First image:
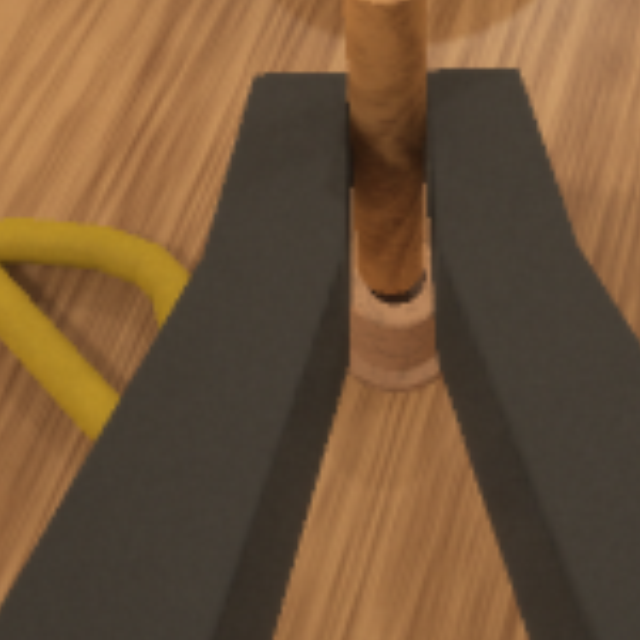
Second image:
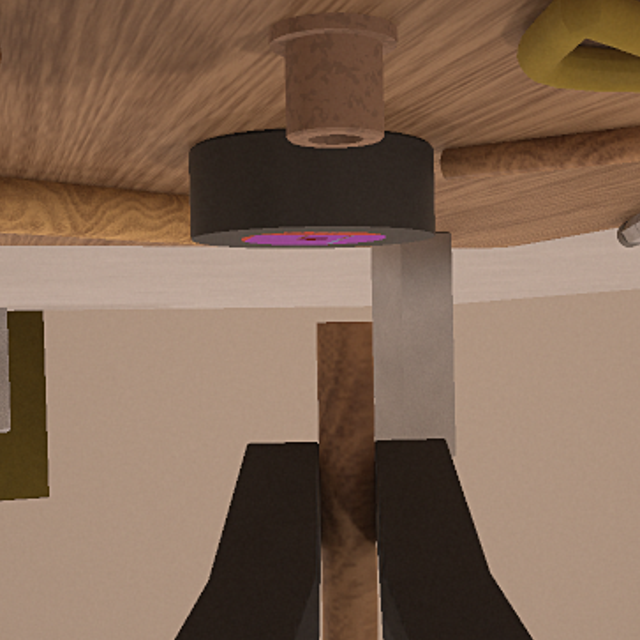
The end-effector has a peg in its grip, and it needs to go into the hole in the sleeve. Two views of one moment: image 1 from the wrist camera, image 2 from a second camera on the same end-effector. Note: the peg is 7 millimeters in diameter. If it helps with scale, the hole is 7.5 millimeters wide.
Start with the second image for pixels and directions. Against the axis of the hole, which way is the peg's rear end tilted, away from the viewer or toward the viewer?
Away
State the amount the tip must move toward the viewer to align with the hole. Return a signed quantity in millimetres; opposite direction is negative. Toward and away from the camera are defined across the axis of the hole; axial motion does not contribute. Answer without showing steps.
-12
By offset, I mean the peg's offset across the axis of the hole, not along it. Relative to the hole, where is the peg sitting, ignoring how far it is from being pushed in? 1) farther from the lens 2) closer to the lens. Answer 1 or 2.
2
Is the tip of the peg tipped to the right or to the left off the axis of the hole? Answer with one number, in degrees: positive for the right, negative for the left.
0.2
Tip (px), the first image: (390, 264)
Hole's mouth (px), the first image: (395, 276)
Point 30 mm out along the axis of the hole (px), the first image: (393, 139)
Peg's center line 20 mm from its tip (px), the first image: (388, 153)
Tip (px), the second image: (344, 322)
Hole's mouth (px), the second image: (335, 139)
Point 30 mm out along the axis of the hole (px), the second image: (340, 363)
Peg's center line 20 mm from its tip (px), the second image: (347, 482)
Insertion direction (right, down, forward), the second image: [-0.02, -1.00, -0.03]
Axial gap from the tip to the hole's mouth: 25 mm
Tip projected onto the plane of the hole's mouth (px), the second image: (339, 122)
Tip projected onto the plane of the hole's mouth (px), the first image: (393, 368)
